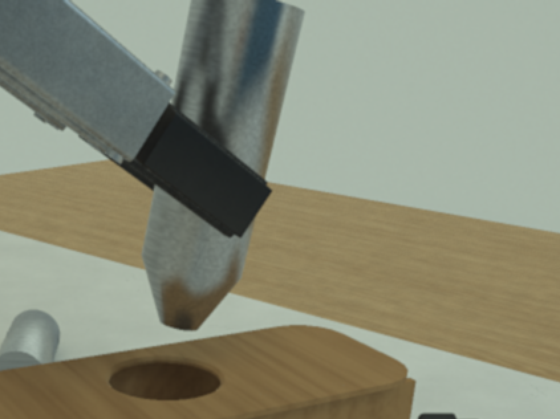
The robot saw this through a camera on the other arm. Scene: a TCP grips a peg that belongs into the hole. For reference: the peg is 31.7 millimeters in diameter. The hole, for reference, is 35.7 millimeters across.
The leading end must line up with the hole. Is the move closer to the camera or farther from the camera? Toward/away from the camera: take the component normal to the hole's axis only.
closer
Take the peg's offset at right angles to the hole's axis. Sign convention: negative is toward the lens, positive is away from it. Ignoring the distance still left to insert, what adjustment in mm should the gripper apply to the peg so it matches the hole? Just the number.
-8.1
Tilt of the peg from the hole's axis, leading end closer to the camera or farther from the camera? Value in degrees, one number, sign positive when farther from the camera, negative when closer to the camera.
-4
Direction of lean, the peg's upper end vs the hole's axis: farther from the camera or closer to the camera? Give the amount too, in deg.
4 deg farther
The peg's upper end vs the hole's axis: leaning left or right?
right
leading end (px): [178, 324]
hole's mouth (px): [164, 377]
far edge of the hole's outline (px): [165, 357]
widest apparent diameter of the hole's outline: 112 px
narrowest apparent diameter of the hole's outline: 41 px
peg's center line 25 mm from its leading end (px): [195, 246]
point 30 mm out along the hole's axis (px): [166, 283]
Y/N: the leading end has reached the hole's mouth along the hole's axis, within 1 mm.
no
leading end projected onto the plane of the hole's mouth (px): [177, 368]
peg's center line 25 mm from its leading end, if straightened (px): [180, 245]
